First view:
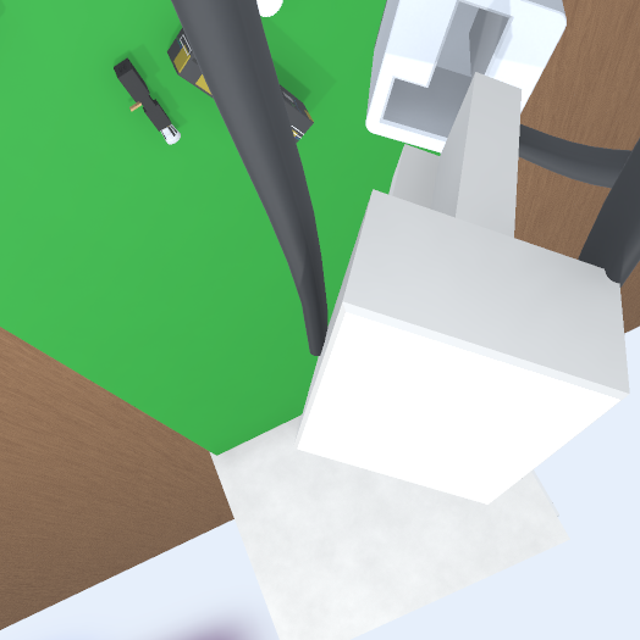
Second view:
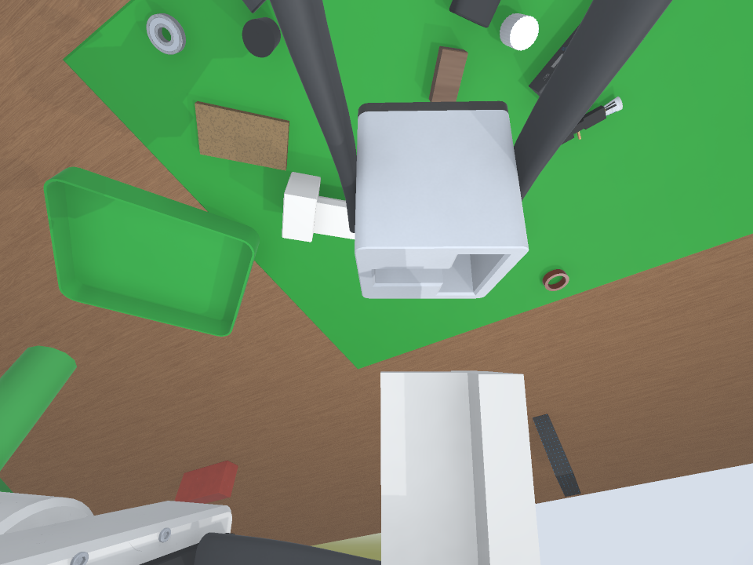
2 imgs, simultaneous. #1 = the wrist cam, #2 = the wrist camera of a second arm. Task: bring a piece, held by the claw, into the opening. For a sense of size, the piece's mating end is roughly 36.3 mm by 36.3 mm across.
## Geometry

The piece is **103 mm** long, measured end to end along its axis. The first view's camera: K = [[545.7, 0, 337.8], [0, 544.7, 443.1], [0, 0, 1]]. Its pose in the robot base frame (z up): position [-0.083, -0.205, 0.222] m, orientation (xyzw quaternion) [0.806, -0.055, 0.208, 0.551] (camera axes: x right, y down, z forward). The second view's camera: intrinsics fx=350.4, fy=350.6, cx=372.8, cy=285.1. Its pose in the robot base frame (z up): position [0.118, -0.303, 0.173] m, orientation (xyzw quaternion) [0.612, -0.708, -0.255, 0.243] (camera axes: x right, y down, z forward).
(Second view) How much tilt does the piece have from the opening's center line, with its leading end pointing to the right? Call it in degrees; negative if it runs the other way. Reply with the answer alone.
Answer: +1
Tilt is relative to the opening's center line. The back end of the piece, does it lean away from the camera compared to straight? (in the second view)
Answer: Yes
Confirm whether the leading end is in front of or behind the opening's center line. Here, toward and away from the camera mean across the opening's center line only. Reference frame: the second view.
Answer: in front
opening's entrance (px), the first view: (457, 79)
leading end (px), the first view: (469, 143)
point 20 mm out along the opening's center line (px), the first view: (458, 114)
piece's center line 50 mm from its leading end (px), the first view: (454, 255)
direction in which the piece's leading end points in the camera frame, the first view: [0.20, -0.84, 0.50]
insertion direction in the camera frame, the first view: [0.09, -0.87, 0.49]
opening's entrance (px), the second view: (430, 278)
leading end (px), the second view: (440, 372)
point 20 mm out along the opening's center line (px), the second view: (433, 336)
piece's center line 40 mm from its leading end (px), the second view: (445, 519)
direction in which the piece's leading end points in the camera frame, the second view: [0.00, -0.98, 0.22]
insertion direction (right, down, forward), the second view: [0.01, -0.95, 0.32]
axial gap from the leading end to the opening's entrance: 31.8 mm
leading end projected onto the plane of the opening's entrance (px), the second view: (434, 274)
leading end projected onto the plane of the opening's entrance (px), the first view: (467, 85)
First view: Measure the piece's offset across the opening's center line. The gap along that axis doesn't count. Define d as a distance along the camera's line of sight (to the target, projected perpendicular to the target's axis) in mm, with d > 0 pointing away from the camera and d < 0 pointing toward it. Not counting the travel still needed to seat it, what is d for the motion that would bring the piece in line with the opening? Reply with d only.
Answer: -2.4
